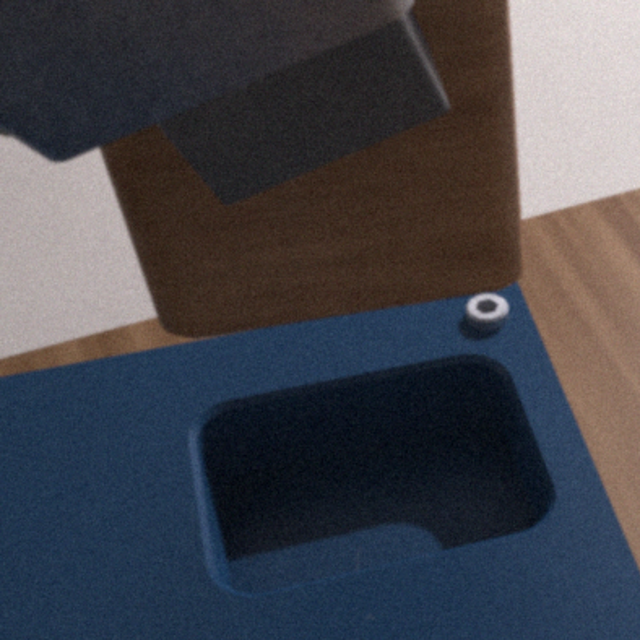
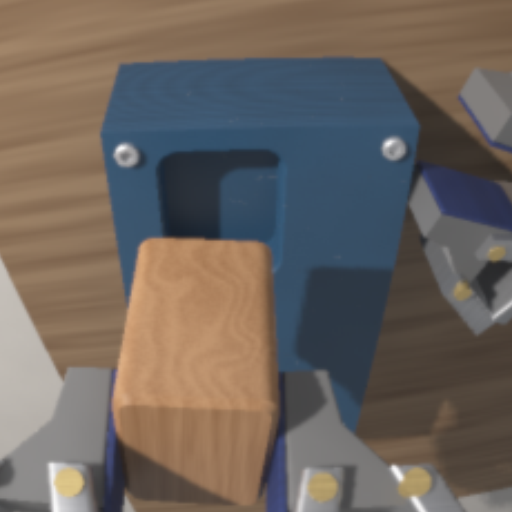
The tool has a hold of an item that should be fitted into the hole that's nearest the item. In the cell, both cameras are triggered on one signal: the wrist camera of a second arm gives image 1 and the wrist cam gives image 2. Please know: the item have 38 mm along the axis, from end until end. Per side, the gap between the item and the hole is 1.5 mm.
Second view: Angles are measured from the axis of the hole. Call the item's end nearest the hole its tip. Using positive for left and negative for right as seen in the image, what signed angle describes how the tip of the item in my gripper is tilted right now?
-2°
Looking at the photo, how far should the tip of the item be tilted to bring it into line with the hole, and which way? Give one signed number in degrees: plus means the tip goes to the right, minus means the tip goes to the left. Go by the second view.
-2°
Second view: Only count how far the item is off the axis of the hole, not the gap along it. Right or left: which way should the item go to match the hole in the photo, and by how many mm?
Right, 4.2 mm
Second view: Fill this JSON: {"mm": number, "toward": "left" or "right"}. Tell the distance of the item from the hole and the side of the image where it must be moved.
{"mm": 4.2, "toward": "right"}
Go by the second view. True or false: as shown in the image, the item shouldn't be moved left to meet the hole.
True
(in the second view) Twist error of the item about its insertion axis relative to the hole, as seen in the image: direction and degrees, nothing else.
clockwise 3°
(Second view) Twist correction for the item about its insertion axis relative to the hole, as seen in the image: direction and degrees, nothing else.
counterclockwise 3°
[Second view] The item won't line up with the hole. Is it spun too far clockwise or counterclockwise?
It's spun 3° too far clockwise.
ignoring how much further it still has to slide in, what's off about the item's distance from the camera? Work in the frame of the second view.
it's too close
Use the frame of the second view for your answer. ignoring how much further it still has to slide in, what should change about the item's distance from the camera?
make it farther
